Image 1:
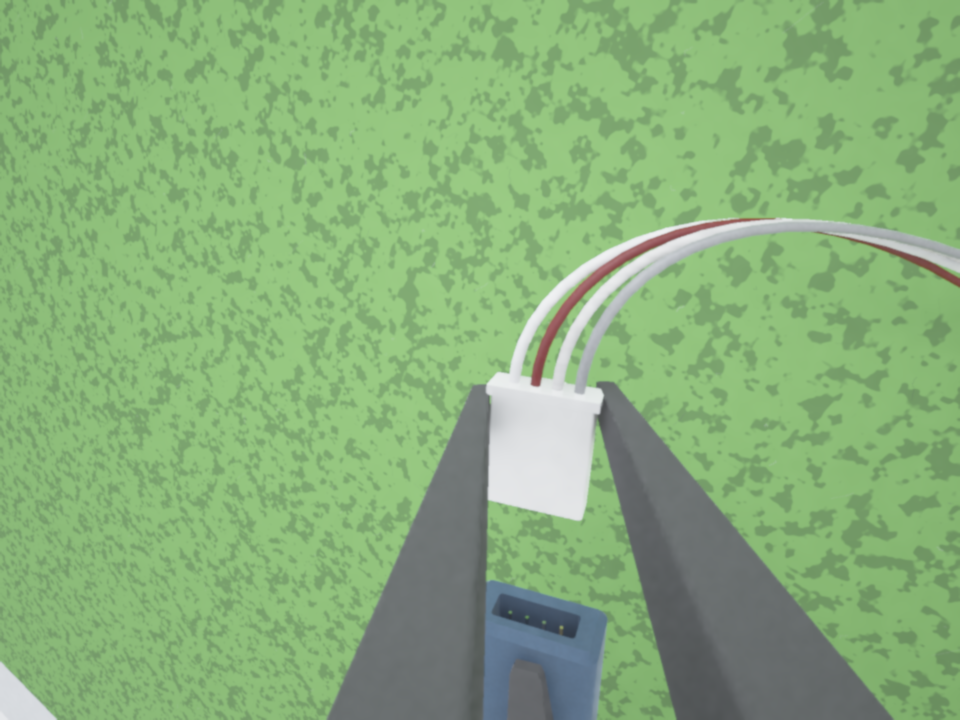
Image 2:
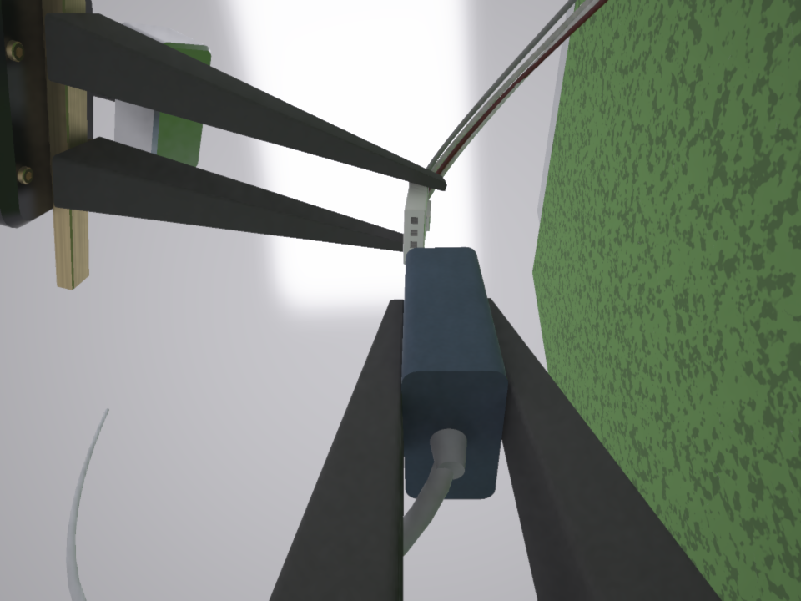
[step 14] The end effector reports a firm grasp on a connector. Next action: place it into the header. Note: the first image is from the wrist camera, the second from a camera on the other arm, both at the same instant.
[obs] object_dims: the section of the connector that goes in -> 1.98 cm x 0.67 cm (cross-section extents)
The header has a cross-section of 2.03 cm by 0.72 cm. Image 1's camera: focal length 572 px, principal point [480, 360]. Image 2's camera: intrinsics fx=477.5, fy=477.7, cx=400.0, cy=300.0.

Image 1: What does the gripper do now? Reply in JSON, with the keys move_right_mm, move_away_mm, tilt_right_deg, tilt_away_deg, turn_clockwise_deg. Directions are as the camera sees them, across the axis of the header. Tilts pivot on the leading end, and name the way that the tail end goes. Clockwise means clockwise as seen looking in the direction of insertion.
{"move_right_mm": 1.2, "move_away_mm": 5.9, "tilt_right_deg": -3, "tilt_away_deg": -3, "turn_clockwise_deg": 3}

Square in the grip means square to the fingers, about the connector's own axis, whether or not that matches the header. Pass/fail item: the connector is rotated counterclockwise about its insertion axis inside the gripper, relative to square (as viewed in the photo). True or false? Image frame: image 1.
False

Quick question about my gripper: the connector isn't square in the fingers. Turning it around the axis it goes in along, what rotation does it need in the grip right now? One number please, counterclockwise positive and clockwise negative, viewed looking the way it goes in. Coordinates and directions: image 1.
16.5°

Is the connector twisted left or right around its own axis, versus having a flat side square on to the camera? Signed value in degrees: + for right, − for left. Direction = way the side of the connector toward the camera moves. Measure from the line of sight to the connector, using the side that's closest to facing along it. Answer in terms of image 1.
-10.3
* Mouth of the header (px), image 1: [535, 614]
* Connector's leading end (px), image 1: [535, 501]
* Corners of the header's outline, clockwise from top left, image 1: [500, 592], [581, 615], [574, 639], [490, 614]
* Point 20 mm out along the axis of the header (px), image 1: [538, 547]
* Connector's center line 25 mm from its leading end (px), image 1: [546, 388]
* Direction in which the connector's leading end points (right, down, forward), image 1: [-0.05, 0.94, 0.33]
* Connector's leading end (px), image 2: [413, 238]
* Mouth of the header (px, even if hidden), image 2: [437, 300]
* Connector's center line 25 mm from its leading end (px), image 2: [418, 207]
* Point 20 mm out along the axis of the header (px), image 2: [434, 263]
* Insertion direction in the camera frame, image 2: [-0.02, 0.53, -0.84]
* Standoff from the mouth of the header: 3.63 cm
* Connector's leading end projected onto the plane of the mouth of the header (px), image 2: [413, 299]
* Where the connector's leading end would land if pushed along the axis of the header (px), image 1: [529, 634]

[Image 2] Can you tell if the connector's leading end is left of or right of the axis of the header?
Left
